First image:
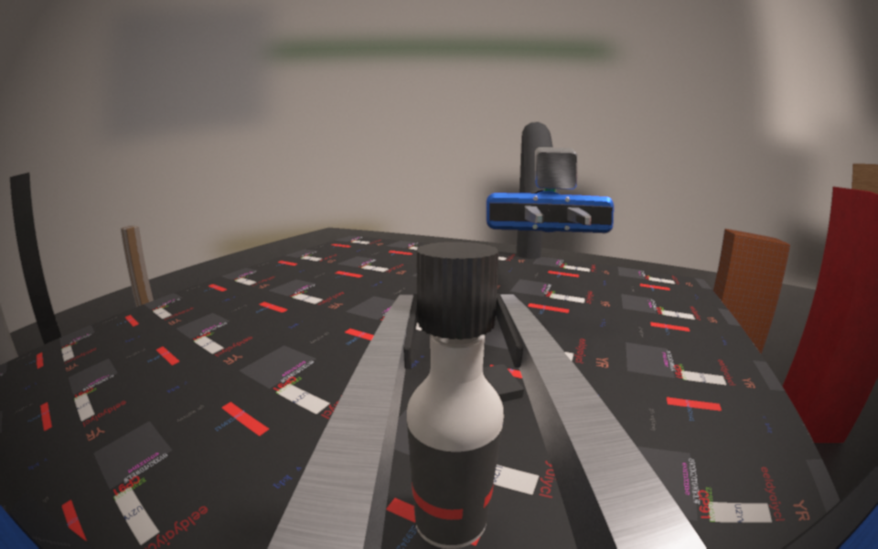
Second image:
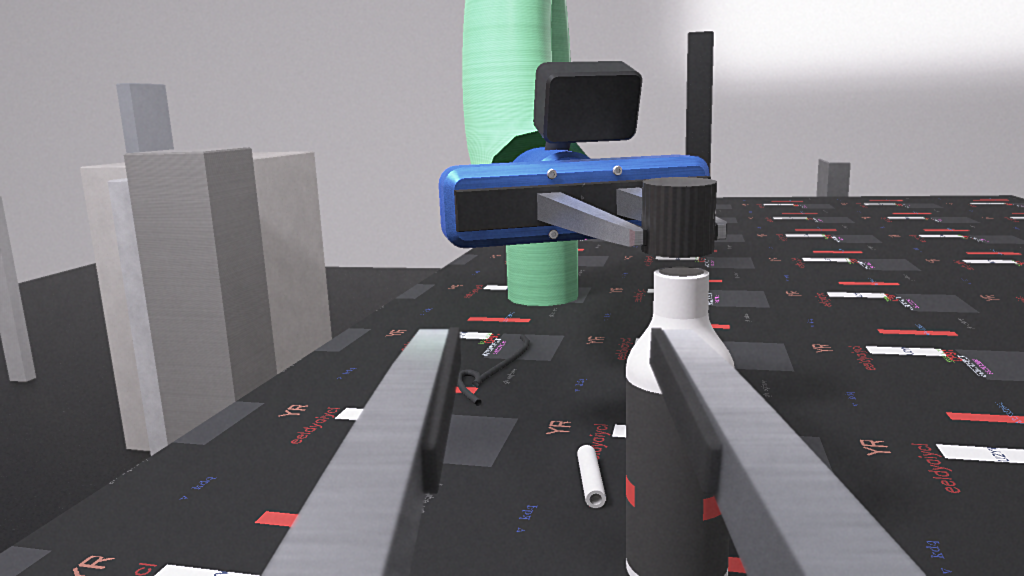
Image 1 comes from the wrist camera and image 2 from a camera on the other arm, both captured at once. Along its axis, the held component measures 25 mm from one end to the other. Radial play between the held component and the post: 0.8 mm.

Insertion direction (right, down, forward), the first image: [0.00, 0.95, 0.30]
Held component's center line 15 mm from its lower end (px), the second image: (678, 209)
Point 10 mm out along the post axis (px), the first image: (458, 308)
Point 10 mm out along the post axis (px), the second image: (681, 244)
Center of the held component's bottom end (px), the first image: (456, 322)
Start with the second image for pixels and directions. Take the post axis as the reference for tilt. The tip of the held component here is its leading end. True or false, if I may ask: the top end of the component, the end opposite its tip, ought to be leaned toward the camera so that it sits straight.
False
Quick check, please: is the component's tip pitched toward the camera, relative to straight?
No
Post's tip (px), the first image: (457, 333)
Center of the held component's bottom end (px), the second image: (677, 250)
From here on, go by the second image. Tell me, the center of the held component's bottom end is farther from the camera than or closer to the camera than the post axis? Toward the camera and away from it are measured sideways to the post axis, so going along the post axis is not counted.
Farther
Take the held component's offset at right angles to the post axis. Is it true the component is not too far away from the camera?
No
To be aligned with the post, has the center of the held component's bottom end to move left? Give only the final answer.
No
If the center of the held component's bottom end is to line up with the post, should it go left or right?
Right
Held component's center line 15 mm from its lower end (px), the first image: (457, 279)
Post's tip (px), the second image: (681, 271)
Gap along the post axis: 7.1 mm
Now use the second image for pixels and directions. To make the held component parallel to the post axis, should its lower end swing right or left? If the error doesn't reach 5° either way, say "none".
none
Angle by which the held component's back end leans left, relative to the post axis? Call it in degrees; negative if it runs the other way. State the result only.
-1
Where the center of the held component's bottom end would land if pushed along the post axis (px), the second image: (676, 268)
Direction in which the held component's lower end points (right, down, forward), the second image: [0.03, 0.96, 0.26]
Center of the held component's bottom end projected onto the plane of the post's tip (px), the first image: (455, 340)
